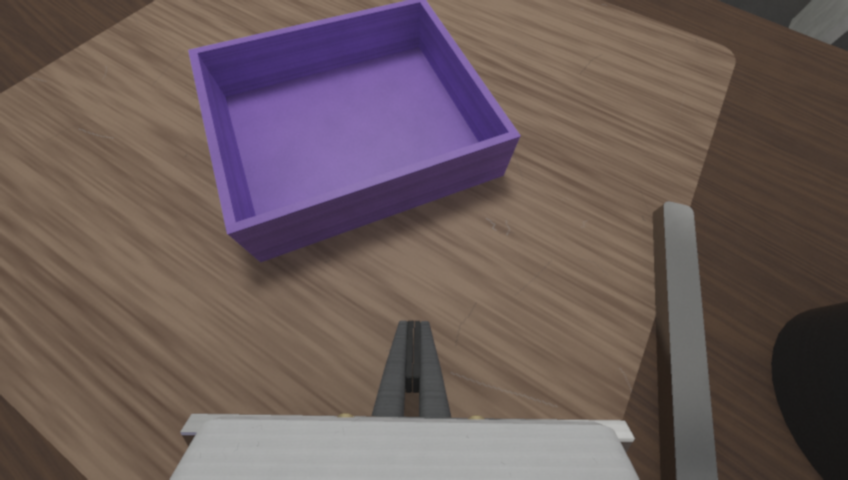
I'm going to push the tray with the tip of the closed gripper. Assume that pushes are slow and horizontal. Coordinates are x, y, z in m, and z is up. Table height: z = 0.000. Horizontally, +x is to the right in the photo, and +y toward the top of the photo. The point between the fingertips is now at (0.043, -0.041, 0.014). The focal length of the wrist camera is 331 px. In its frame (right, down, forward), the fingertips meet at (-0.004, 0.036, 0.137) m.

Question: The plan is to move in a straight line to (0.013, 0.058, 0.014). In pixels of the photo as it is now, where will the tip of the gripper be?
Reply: (359, 139)

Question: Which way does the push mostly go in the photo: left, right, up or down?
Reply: up

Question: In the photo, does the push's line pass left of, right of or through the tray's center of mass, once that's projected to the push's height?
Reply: Through it

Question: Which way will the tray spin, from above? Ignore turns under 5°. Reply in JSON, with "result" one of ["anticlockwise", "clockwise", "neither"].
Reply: {"result": "neither"}
